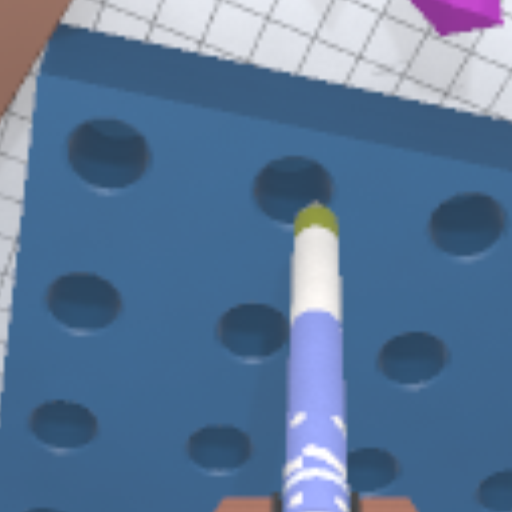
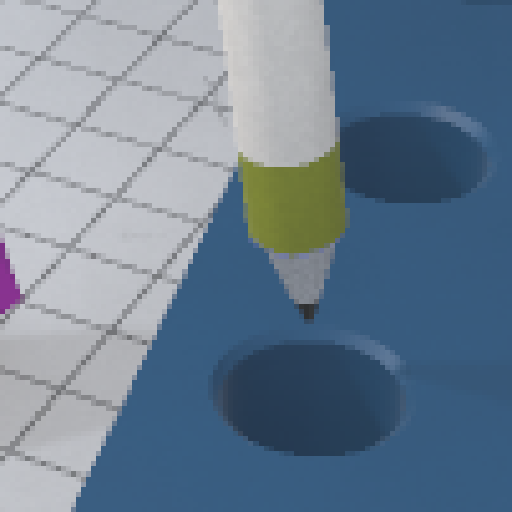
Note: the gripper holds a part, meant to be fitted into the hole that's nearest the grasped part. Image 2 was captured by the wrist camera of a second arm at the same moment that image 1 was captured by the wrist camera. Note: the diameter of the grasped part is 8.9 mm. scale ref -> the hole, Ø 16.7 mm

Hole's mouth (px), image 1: [293, 193]
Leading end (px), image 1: [316, 202]
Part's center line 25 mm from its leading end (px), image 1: [316, 256]
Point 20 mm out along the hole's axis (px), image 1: [296, 245]
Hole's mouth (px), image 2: [313, 389]
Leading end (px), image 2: [309, 319]
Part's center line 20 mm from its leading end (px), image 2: [287, 143]
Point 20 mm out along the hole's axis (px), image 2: [319, 208]
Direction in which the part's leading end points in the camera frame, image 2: [0.14, 0.84, 0.52]
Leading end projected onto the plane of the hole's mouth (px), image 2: [308, 356]
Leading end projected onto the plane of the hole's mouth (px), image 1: [315, 191]
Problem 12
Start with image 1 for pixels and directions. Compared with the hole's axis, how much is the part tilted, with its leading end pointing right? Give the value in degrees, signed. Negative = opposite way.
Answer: +2
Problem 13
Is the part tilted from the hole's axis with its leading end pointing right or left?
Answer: Right
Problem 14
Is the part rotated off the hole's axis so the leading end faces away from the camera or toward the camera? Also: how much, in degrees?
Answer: 7 degrees away
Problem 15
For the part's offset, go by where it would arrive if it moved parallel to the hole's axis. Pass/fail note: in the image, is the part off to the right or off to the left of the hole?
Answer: Off to the right
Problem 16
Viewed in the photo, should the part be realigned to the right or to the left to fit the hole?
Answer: Left
